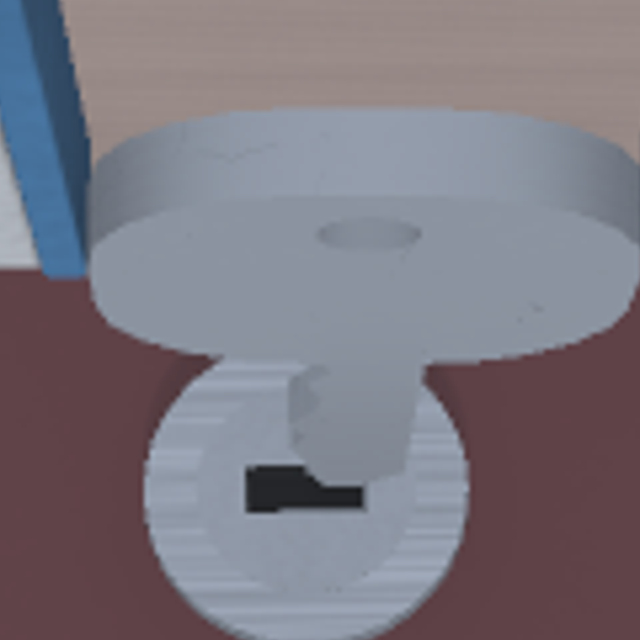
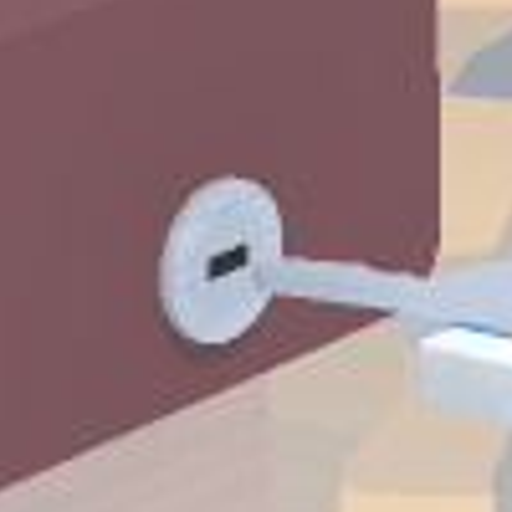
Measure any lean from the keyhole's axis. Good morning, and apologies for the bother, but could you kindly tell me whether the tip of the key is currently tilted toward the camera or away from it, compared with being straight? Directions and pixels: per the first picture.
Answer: Away
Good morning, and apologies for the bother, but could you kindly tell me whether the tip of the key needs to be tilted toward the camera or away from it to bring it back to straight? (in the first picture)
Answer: Toward
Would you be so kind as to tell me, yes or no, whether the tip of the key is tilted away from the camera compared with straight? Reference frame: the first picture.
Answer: Yes
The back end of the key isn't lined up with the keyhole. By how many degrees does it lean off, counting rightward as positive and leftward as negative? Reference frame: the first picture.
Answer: +1.5°
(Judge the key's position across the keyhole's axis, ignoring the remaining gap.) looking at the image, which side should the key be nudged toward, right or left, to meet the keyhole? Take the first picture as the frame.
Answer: left
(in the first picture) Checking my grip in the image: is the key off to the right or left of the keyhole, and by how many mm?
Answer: Right, 2 mm
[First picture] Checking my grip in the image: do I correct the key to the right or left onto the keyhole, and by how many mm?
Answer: Left, 2 mm
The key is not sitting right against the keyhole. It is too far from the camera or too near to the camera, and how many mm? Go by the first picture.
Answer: Too near to the camera, by 1 mm.
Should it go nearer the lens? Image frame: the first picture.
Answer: No
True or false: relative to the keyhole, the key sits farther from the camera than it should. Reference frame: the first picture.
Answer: False
